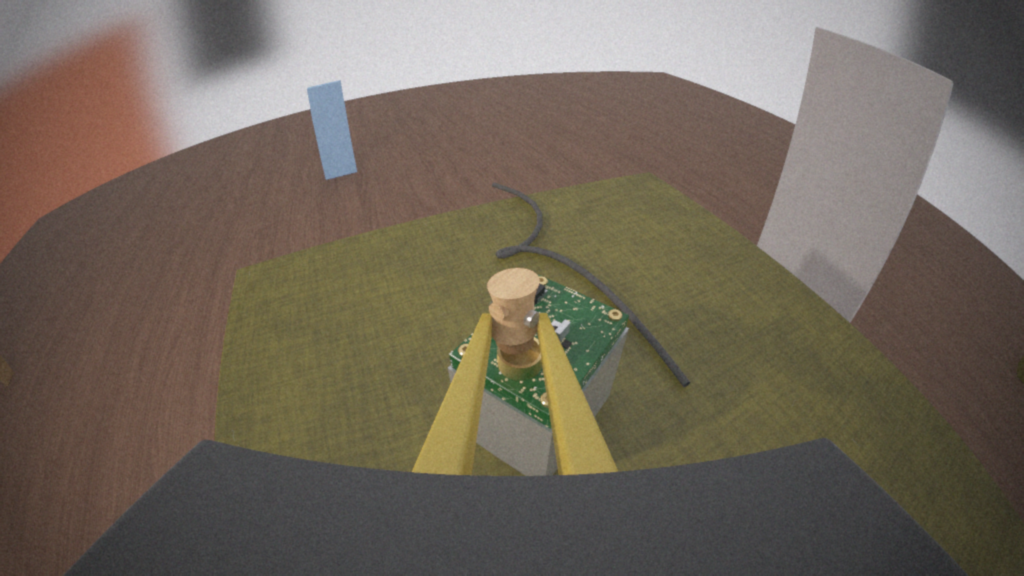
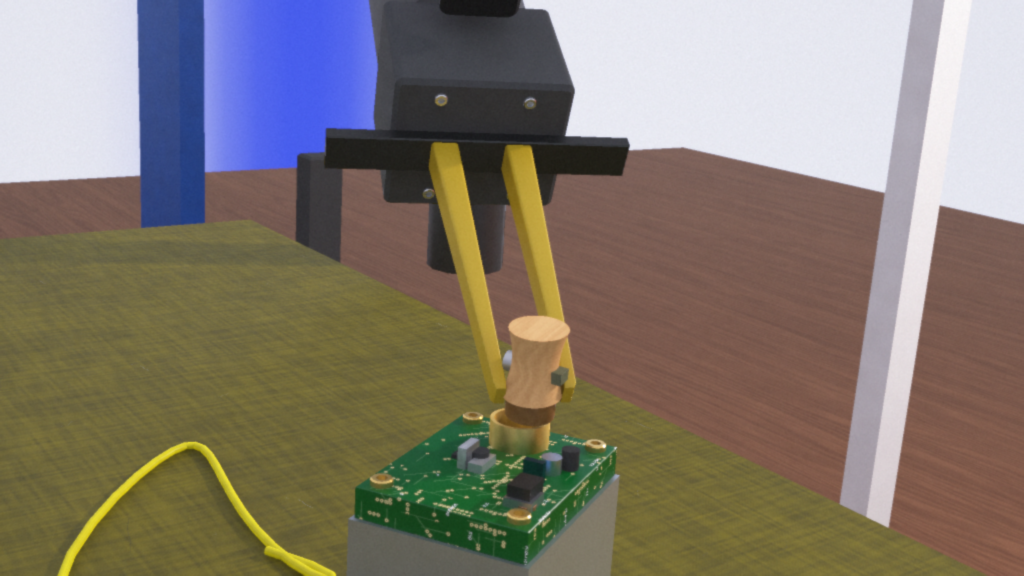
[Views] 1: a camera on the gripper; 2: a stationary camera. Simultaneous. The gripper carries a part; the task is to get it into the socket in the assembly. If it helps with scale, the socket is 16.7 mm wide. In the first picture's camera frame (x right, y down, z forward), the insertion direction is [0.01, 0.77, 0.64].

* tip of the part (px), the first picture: (515, 341)
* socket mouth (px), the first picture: (520, 350)
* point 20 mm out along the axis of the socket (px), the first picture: (520, 315)
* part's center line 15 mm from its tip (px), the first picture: (514, 313)
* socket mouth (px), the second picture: (520, 418)
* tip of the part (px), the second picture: (529, 415)
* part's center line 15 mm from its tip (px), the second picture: (534, 372)
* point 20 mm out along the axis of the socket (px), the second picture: (524, 358)
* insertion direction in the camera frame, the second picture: [-0.06, 0.96, 0.26]
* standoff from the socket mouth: 2.1 mm
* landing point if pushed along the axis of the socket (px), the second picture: (528, 421)
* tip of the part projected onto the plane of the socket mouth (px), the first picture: (515, 345)
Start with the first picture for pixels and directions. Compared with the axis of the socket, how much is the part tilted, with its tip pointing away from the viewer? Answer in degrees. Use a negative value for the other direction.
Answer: -6
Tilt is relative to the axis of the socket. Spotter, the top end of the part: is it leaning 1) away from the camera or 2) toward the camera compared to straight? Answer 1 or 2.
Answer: 1
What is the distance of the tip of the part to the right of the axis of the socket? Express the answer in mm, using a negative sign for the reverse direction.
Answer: -2.2
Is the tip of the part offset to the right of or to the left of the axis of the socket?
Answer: left
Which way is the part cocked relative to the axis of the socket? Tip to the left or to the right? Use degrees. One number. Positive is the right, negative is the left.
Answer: 1
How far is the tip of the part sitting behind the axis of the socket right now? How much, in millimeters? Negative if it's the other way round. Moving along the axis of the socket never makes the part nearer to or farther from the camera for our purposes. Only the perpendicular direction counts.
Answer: 2.8
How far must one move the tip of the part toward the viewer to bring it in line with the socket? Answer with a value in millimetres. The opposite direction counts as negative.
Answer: 2.8
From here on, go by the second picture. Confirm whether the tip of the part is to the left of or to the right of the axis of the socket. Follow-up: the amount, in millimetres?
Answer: 2.7 mm right
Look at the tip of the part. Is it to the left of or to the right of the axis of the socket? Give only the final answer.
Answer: right
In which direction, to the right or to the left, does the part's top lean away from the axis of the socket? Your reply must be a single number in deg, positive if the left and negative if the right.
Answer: -2
